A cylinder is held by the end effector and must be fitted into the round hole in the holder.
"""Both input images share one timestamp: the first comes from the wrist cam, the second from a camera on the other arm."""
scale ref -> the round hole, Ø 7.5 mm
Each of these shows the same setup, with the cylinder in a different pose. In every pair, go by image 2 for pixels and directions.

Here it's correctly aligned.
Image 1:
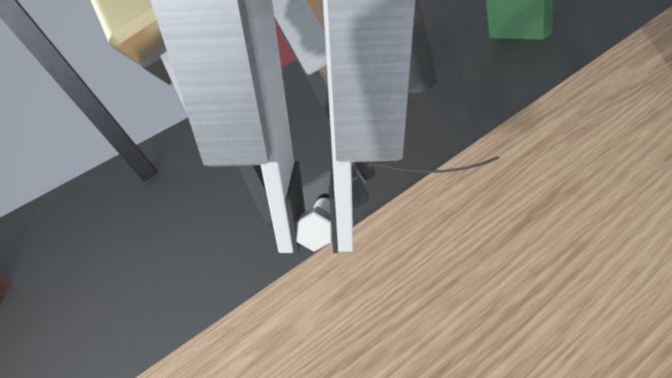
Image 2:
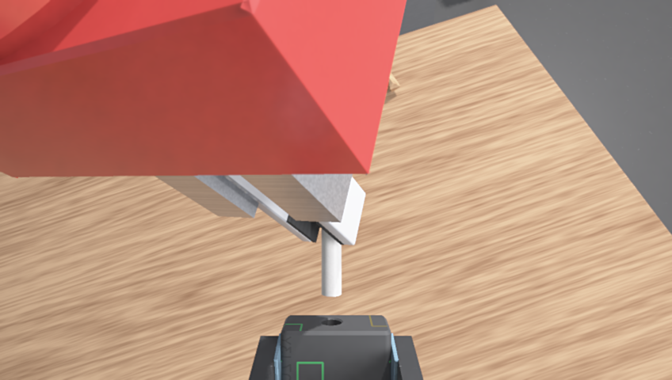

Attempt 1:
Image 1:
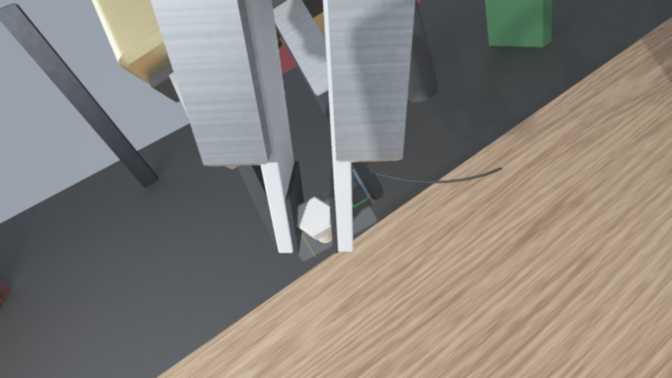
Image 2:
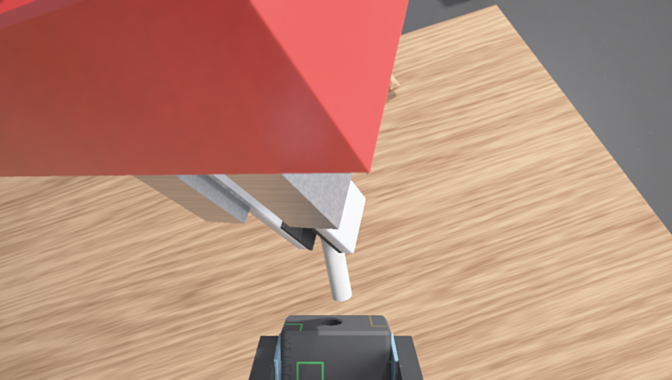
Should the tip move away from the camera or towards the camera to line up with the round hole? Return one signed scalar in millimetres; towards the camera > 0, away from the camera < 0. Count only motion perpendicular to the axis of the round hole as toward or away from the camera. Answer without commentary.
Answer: 0
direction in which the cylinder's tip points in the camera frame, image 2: [0.16, 0.93, 0.34]

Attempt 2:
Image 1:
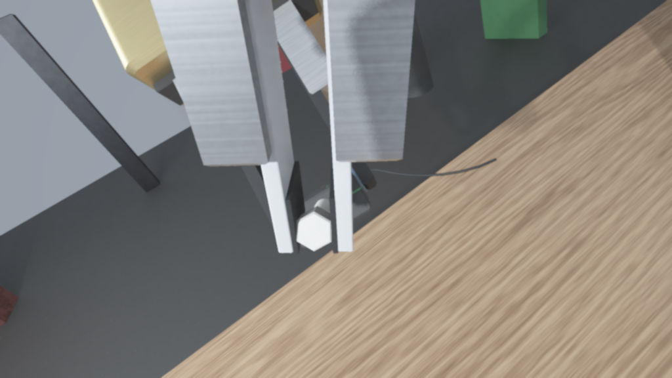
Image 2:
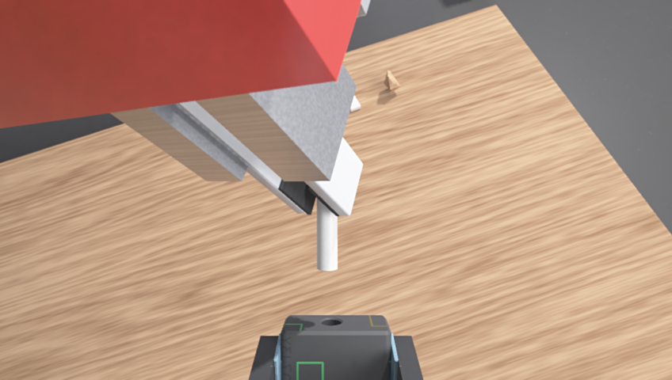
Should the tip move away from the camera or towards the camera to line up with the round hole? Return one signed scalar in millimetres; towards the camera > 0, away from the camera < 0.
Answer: -6
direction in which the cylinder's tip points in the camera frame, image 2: [0.00, 1.00, 0.02]
